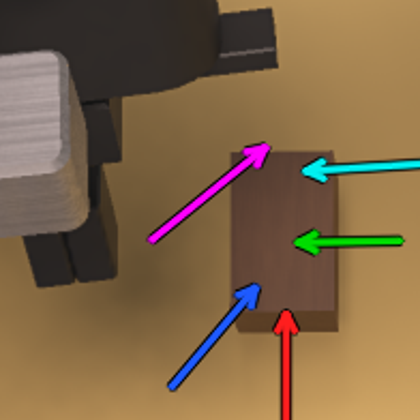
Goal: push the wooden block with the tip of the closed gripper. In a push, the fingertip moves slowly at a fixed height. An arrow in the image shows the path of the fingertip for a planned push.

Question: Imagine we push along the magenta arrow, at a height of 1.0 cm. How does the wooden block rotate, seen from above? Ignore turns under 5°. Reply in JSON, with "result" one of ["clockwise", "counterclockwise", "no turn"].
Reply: {"result": "clockwise"}
